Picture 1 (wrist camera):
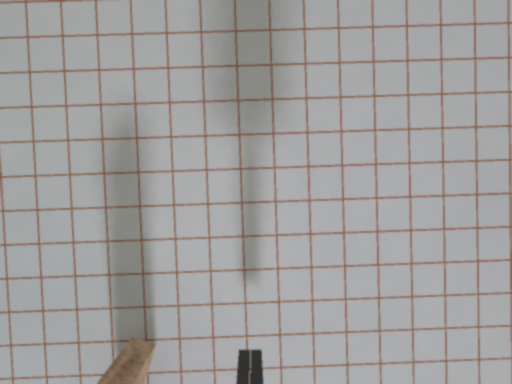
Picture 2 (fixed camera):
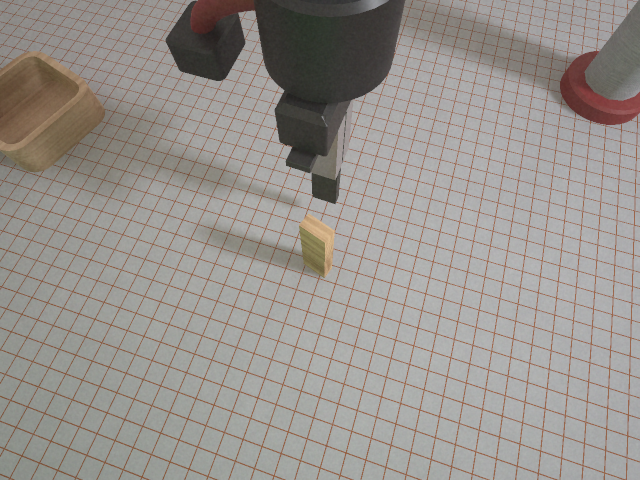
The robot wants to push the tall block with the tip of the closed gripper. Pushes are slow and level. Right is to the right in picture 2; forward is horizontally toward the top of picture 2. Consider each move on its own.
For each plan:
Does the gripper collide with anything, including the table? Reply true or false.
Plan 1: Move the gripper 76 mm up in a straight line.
false
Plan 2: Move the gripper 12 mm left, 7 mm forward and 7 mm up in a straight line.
false
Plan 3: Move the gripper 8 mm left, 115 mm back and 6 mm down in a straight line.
true
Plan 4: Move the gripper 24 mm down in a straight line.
false
